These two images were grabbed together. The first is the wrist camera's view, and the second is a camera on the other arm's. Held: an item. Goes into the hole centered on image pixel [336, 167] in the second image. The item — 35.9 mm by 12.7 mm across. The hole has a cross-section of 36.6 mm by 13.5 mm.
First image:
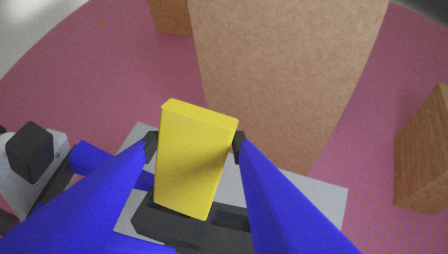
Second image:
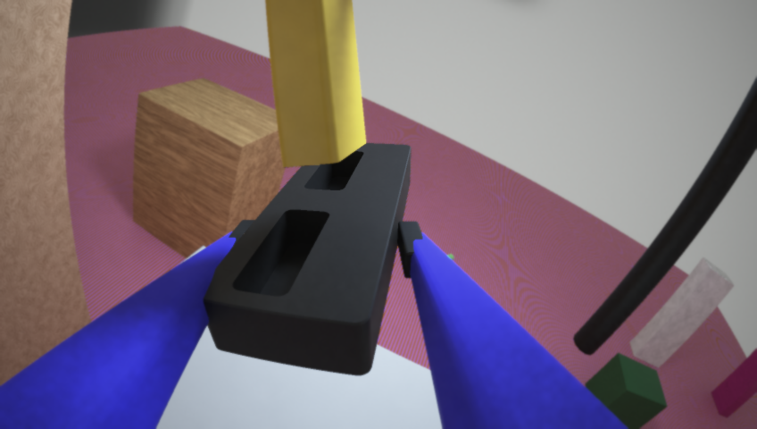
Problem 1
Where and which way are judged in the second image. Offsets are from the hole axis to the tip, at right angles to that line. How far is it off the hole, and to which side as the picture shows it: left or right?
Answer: 1.6 mm to the left

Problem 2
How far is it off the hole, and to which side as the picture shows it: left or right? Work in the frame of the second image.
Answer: 1.6 mm to the left

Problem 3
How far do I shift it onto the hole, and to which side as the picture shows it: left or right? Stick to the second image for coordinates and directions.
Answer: 1.6 mm to the right

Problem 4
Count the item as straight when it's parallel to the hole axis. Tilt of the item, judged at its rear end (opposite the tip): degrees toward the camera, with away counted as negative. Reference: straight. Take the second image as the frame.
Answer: -13°

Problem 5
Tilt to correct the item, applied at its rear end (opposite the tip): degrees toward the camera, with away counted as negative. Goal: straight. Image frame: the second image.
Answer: 13°

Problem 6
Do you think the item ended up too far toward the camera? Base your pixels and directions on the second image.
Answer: Yes

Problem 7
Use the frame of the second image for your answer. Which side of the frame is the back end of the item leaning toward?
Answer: Left

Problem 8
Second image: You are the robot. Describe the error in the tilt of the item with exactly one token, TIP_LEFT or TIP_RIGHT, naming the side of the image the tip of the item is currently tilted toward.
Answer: TIP_RIGHT

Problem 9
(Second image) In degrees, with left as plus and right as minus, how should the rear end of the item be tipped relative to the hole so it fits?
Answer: -3°
